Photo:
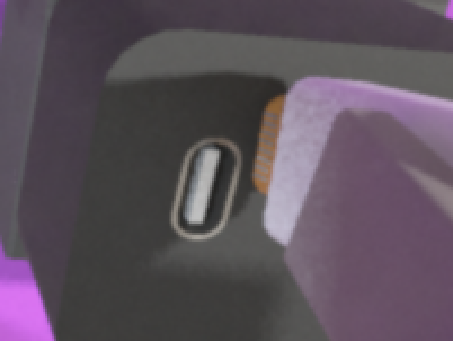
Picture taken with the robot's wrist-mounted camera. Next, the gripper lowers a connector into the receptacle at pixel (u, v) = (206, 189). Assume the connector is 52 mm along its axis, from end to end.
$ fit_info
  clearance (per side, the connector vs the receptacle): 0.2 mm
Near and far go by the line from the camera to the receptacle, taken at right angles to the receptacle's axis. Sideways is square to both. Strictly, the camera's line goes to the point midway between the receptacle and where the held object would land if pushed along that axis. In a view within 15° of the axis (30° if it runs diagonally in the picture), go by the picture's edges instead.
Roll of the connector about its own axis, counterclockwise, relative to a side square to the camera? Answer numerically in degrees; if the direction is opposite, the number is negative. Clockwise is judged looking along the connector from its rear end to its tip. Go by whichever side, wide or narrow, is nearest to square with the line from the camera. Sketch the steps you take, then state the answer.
Across its tip, its midline runs from [271, 195] to [290, 95]
Square to the camera, that would run from [258, 191] to [303, 98]
So it's rolled about 16° counterclockwise
So: 16

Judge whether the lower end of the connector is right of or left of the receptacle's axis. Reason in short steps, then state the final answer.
Tip at [280, 145], receptacle at [206, 189]
Gap along the axis ≈ 1.4 mm
Pushed straight in, it lands at [276, 141]
Its miss has a component of 84.3 px right
Scale that way ≈ 7.98 px/mm
Offset = 84.3 / 7.98 = 10.6 mm
So: Right

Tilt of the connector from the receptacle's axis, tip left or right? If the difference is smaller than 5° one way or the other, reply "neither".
Left

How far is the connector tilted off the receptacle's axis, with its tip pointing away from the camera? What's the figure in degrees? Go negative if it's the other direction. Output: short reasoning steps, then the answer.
Tip at [280, 145]
10 mm back along its center line: [321, 162]
If it were straight, that would be at [317, 178]
The difference has a component of 9.0 px closer to the camera
At about 7.55 px/mm, that's 9.0 / 7.55 = 1.2 mm
Its rear end leans asin(1.2 / 10) = 7° that way, so its tip points farther from the camera
So: 7

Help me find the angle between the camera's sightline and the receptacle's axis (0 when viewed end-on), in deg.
32°
